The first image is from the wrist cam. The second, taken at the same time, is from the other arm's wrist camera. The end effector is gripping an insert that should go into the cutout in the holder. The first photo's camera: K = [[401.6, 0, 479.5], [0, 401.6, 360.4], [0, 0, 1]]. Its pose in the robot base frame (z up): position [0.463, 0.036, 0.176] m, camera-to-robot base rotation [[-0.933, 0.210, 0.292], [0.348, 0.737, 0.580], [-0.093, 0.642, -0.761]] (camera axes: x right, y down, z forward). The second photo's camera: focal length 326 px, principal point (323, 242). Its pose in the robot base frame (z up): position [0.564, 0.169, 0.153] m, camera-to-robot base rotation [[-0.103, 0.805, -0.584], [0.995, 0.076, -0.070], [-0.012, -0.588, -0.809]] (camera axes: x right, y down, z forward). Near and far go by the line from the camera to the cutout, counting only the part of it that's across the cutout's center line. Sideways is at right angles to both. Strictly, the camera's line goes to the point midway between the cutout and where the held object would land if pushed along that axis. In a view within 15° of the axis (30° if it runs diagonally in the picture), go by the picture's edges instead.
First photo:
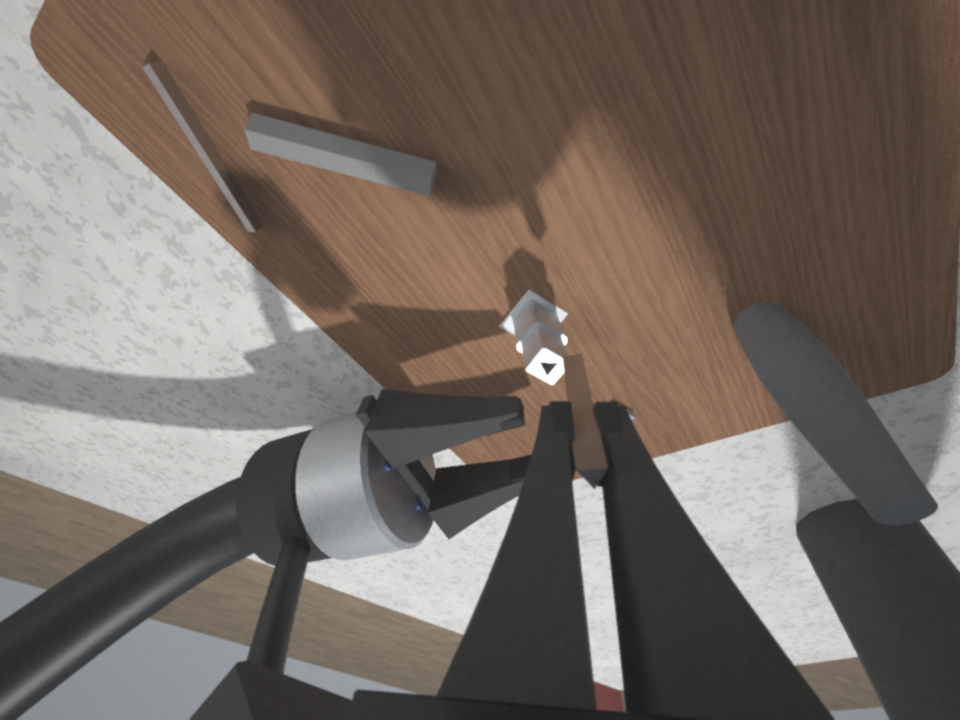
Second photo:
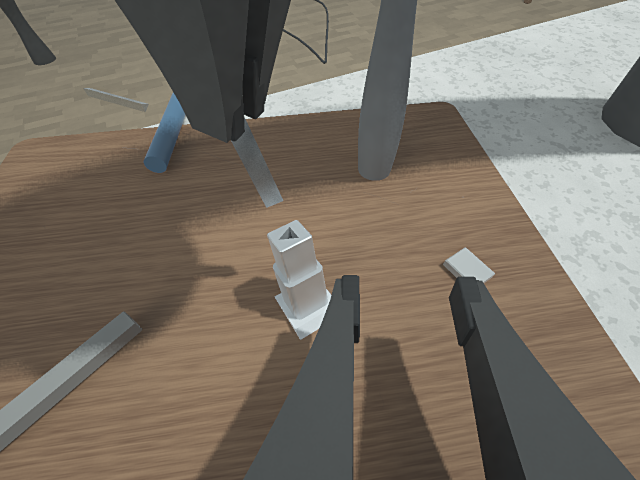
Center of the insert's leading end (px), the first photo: (572, 360)
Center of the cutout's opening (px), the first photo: (548, 367)
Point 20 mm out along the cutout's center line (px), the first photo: (556, 395)
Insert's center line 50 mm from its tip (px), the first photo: (586, 439)
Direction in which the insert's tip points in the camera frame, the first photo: [0.13, -0.44, 0.89]
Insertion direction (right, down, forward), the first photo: [0.00, -0.52, 0.86]
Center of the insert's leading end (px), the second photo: (273, 201)
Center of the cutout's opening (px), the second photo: (288, 234)
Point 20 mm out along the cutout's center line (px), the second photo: (278, 195)
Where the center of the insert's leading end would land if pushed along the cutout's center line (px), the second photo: (278, 219)
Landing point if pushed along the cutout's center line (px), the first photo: (567, 347)
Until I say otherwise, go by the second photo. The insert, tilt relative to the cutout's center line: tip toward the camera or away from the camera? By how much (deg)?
Away, 3°
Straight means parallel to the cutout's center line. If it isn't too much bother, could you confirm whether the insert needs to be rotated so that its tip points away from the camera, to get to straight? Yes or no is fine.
No
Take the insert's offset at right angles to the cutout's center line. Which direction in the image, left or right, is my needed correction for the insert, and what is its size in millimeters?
Right, 2.4 mm
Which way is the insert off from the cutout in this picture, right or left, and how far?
Left, 2.4 mm
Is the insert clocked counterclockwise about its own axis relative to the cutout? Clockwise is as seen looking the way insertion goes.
Yes
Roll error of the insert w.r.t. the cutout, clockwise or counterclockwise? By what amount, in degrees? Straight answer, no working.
Counterclockwise, 15°
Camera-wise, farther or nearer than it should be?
Farther
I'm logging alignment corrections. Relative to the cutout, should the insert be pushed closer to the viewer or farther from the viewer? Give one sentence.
It should be pushed closer to the viewer.
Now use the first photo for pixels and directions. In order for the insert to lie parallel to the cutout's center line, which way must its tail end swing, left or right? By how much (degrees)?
Right, 5°
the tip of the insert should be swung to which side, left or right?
left
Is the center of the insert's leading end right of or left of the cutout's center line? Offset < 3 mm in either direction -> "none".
Right
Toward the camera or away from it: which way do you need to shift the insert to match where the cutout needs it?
Away
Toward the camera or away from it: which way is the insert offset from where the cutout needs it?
Toward
